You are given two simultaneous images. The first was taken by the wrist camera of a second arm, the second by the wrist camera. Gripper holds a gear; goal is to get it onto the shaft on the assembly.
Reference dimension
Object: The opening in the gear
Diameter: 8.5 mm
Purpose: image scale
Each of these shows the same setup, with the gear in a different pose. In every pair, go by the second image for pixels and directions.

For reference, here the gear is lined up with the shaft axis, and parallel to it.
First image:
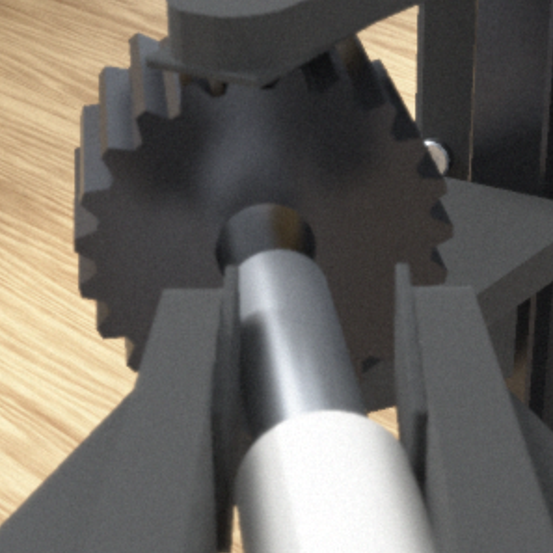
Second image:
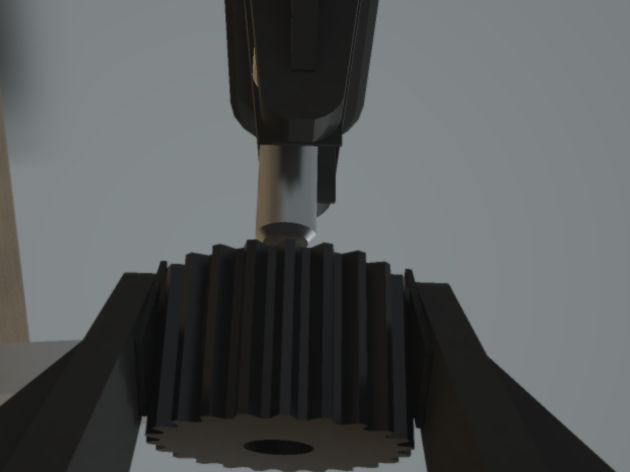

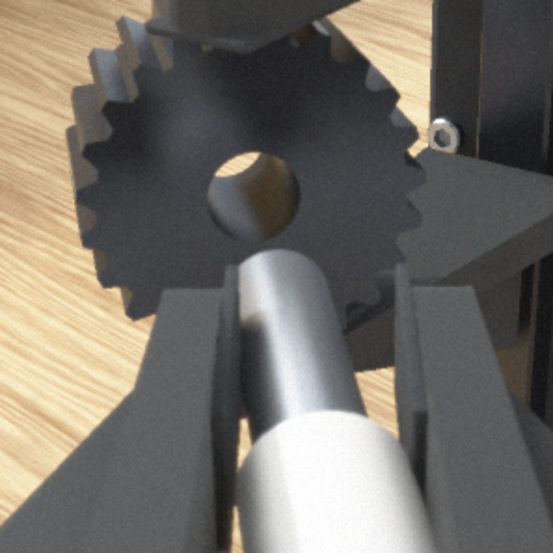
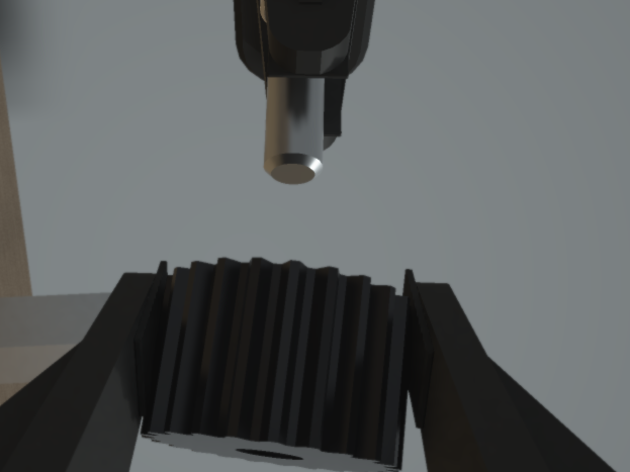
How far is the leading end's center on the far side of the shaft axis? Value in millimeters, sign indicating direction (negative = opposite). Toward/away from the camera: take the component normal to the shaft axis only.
-0.1

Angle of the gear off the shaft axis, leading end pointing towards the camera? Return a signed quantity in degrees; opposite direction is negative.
+4

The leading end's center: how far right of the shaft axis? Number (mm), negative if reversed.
0.0

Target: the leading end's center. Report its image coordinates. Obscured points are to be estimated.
(288, 298)

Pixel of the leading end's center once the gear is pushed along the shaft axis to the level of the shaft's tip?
(292, 174)

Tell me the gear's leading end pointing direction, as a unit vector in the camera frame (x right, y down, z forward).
[0.14, -0.95, 0.28]
